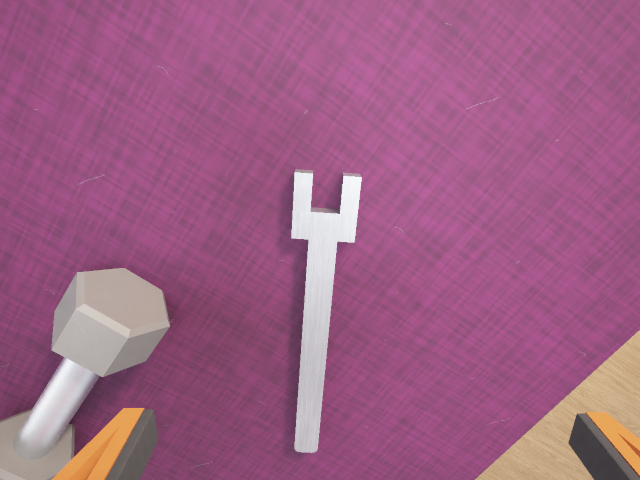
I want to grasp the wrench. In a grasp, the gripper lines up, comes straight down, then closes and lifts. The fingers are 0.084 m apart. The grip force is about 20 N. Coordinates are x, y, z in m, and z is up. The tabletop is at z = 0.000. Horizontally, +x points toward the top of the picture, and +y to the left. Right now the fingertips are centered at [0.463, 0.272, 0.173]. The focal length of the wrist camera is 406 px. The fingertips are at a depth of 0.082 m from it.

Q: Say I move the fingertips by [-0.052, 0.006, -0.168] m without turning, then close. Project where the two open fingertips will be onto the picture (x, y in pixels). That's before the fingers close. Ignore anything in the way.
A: [257, 284] and [389, 286]

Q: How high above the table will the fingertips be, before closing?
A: 0.005 m

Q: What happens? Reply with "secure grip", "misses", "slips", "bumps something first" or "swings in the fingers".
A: secure grip

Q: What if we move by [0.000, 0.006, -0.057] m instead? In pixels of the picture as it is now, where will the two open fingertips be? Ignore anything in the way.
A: [204, 292] and [455, 295]
